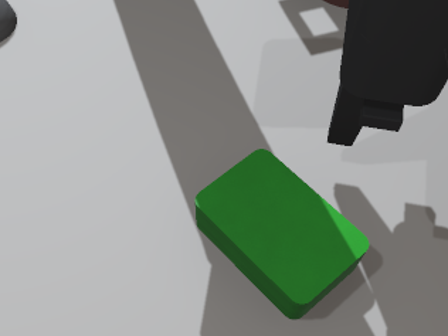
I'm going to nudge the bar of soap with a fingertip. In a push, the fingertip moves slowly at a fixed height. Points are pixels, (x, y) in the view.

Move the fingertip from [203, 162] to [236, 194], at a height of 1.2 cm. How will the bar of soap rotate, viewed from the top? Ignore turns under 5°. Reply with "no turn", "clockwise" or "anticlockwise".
no turn
